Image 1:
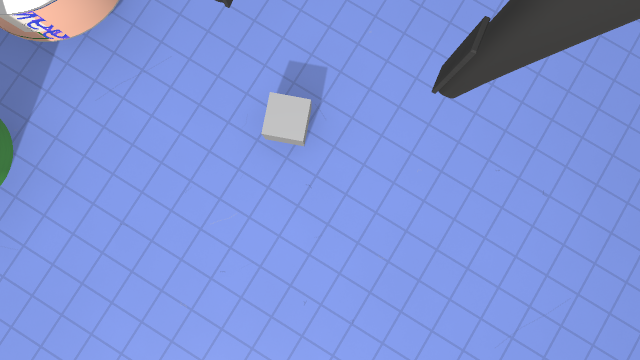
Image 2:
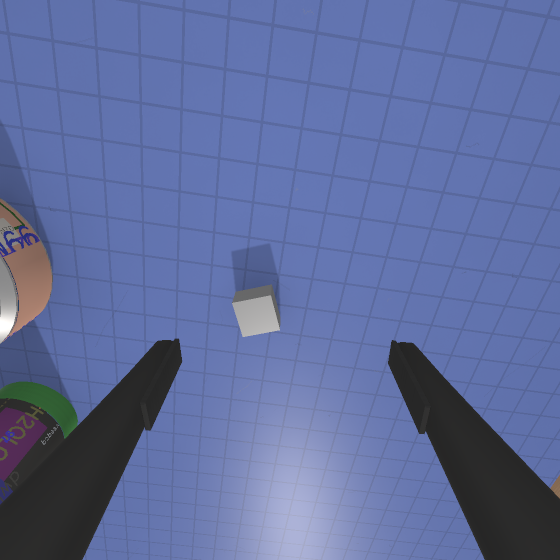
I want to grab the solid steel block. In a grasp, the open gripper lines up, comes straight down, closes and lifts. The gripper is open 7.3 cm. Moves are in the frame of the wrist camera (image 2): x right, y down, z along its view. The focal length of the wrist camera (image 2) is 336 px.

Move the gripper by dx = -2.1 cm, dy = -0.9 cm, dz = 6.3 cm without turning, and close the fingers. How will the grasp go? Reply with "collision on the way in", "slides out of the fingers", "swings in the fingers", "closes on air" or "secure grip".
secure grip

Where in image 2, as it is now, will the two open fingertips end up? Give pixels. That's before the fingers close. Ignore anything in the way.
[176, 309] and [311, 310]

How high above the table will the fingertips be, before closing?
1.0 cm

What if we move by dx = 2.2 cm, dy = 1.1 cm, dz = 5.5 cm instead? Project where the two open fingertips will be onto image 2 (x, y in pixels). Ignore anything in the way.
[255, 349] and [397, 350]

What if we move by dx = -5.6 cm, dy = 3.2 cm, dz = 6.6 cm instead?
[114, 383] and [246, 384]

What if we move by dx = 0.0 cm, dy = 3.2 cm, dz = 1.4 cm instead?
[191, 424] and [377, 426]

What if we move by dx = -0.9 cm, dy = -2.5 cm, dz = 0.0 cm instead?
[155, 278] and [363, 279]
